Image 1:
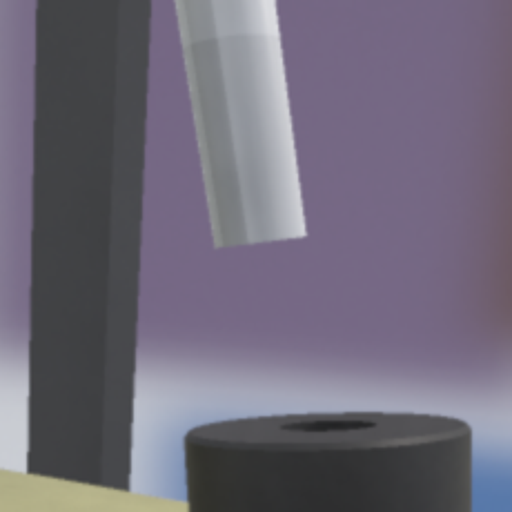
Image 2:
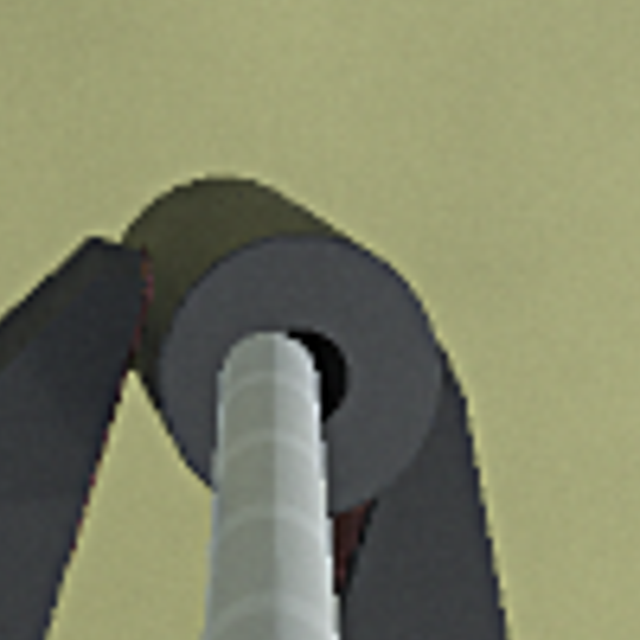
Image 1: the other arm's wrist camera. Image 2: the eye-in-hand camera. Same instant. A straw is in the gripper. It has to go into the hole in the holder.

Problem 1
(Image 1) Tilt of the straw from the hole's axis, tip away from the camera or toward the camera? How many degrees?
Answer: away, 5°

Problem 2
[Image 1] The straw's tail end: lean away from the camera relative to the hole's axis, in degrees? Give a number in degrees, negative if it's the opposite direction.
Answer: -5

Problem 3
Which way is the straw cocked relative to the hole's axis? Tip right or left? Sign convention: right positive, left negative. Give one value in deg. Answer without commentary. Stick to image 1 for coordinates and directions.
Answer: +6

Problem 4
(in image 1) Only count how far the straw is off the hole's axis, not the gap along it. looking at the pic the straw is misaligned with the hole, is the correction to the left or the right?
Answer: to the right
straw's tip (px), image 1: x=260, y=241
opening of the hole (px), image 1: x=327, y=425
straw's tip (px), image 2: x=268, y=380
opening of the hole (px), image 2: x=300, y=379
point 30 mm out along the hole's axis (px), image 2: x=364, y=448
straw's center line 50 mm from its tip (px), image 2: x=270, y=577
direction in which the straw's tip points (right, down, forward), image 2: [-0.04, -0.37, 0.93]
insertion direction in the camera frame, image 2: [-0.16, -0.32, 0.93]
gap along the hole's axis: 1.31 cm
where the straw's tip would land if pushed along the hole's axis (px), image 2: x=246, y=354
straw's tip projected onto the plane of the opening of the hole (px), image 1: x=269, y=426

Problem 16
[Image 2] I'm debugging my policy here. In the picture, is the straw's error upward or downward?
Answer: Upward

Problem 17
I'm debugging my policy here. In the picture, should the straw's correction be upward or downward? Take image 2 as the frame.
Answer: Downward
